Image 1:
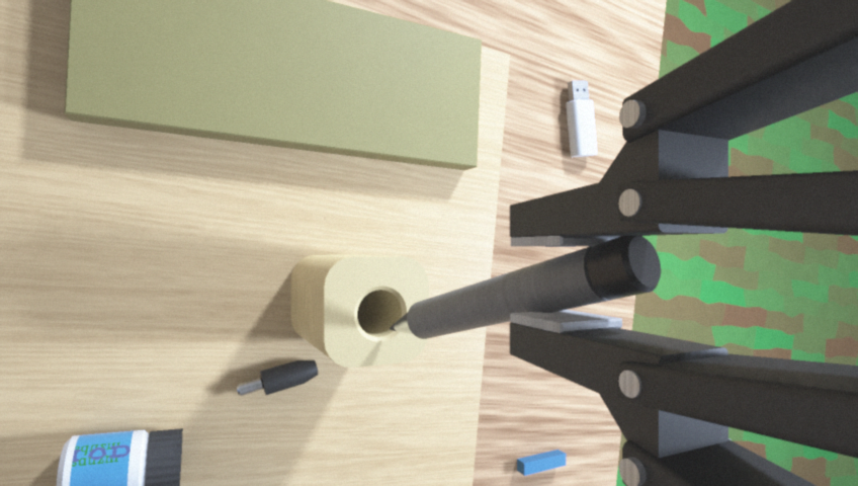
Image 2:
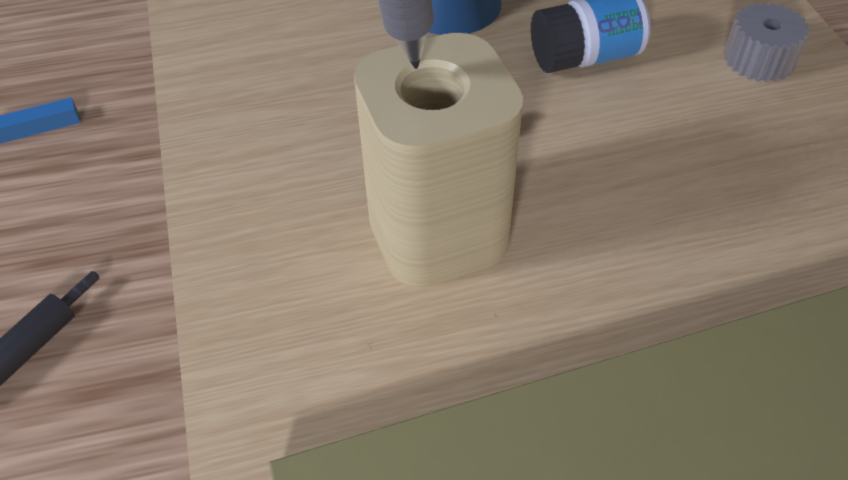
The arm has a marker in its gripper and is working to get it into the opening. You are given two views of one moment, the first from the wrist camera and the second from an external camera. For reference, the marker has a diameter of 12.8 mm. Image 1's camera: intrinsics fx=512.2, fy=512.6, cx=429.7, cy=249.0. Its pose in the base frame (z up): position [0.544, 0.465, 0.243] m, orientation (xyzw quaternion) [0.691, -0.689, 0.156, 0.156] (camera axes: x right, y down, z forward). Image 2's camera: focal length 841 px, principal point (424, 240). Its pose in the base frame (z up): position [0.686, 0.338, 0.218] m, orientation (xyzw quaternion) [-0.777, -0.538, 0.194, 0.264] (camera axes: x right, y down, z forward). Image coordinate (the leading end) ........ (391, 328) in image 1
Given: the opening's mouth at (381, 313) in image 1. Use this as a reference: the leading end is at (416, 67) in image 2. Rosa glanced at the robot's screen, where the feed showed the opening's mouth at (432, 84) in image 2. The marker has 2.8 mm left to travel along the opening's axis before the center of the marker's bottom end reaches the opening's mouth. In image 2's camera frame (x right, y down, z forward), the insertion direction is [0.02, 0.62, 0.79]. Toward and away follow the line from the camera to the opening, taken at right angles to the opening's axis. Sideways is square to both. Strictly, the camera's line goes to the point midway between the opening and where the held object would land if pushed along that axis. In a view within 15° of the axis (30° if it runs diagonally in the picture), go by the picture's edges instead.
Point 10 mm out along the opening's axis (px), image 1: (391, 317)
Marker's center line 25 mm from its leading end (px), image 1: (428, 318)
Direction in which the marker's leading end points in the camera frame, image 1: [-0.56, 0.25, 0.79]
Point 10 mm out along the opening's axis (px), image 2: (432, 55)
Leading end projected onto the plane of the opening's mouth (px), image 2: (416, 74)
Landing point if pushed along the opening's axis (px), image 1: (388, 327)
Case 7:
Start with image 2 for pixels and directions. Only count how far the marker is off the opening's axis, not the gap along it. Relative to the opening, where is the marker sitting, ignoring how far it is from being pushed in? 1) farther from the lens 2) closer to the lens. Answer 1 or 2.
1
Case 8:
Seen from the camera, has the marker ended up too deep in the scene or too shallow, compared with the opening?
Too deep
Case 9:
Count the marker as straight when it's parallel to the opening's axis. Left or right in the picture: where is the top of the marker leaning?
Left
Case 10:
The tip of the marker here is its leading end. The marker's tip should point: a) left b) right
a
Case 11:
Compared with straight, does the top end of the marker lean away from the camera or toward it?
toward
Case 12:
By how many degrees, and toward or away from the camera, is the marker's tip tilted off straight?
17.1 degrees, away from the camera.
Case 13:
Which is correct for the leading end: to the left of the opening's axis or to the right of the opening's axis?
Left
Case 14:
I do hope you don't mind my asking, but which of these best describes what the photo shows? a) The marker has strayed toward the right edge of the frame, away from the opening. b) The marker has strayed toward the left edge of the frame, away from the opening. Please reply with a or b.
b
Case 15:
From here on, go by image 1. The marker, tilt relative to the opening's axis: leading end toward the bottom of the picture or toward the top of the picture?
Down
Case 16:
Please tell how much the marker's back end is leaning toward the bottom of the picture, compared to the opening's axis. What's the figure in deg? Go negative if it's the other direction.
-17.2
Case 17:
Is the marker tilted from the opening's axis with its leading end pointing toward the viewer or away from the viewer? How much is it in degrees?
Toward, 3.5 deg
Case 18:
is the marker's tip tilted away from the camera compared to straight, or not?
no
